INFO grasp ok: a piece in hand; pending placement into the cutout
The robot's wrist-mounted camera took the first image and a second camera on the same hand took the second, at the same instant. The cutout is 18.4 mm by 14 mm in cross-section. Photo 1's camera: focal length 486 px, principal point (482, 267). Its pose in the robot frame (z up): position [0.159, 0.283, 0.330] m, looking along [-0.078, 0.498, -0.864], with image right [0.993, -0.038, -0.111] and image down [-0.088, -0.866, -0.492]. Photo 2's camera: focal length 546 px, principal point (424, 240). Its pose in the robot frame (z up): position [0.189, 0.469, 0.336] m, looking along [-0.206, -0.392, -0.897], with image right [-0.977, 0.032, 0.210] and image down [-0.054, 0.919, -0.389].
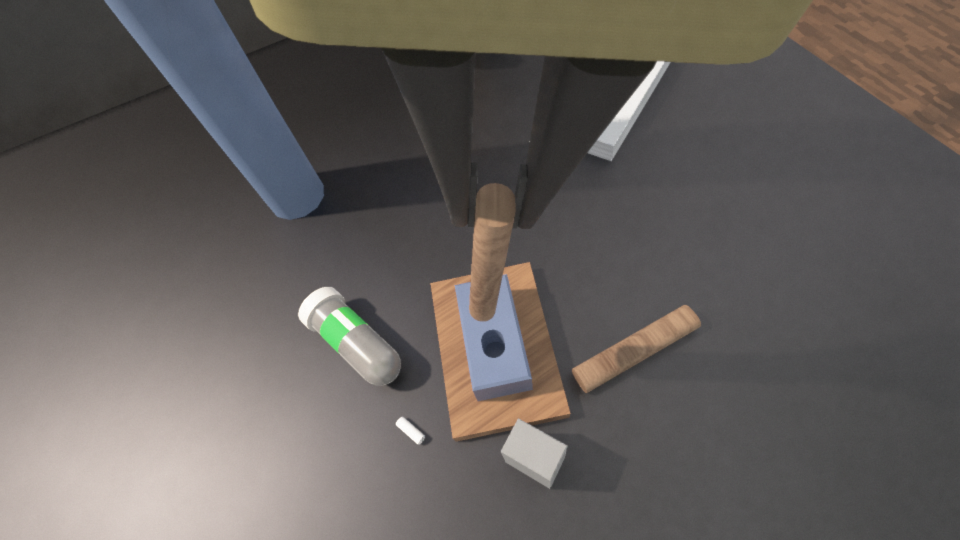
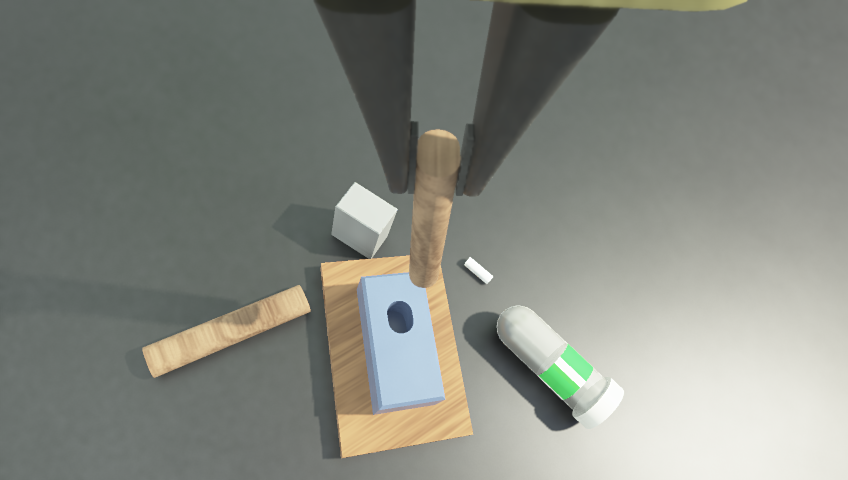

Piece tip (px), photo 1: (482, 305)
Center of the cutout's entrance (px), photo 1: (493, 343)
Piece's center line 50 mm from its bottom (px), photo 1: (488, 257)
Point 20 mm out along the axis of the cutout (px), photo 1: (489, 331)
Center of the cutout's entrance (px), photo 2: (400, 316)
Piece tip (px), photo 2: (423, 269)
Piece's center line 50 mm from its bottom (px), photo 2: (430, 214)
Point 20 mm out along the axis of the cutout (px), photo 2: (407, 306)
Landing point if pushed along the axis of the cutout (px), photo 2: (399, 309)
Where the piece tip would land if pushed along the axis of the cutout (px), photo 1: (494, 349)
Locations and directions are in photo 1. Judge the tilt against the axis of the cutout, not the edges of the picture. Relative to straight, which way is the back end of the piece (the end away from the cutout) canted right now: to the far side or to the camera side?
Camera side
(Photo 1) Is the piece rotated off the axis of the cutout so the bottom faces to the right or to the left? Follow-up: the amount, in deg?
Left, 8°
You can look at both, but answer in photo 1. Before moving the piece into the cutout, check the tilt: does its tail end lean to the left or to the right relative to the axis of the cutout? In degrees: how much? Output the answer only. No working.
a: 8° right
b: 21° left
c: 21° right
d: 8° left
a
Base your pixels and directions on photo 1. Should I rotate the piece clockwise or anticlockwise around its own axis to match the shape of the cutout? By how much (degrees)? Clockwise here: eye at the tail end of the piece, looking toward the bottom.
Anticlockwise, 11°
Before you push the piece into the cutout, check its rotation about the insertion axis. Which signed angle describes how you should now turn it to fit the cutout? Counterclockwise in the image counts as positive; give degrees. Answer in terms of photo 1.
+11°
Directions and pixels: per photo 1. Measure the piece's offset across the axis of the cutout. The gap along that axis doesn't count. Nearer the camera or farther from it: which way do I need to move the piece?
Farther from it.
